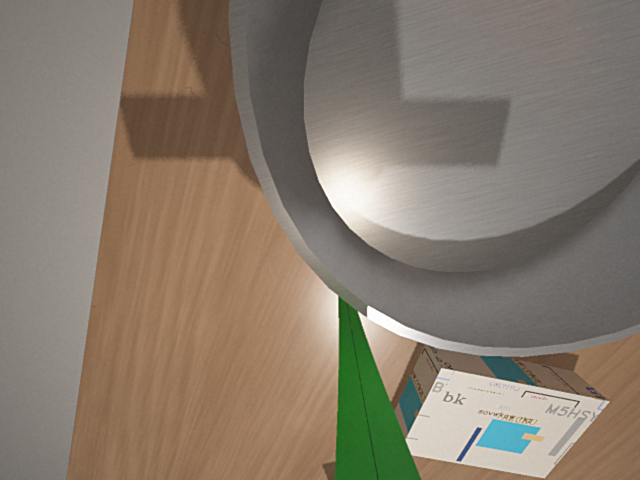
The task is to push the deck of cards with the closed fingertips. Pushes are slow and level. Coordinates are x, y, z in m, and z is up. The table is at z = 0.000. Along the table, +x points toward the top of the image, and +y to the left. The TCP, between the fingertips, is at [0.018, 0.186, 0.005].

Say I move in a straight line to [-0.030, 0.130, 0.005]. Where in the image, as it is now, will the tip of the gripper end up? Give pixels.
[447, 378]

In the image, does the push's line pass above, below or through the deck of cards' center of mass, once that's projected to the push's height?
Through it

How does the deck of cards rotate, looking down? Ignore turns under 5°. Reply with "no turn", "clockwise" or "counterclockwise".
no turn

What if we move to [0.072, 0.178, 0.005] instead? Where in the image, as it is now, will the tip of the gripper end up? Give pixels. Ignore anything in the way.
[368, 177]

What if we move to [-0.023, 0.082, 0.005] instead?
[543, 368]
